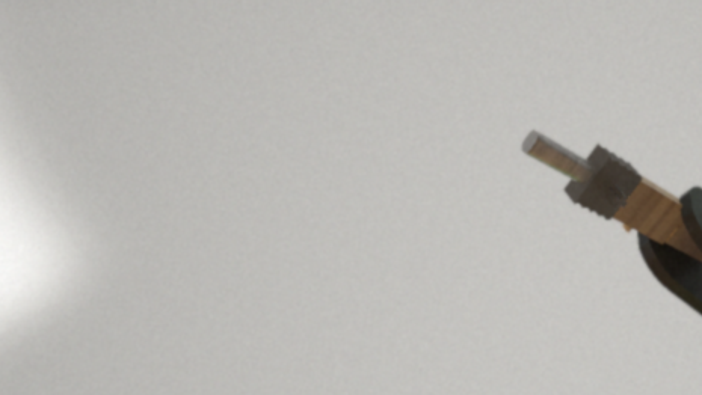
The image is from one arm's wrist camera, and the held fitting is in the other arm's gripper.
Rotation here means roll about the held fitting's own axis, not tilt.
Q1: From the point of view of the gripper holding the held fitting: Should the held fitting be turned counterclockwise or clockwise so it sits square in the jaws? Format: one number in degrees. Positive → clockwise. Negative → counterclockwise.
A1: -20

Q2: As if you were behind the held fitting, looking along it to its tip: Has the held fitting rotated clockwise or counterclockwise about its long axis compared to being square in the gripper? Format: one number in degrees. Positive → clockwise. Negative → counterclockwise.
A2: 20
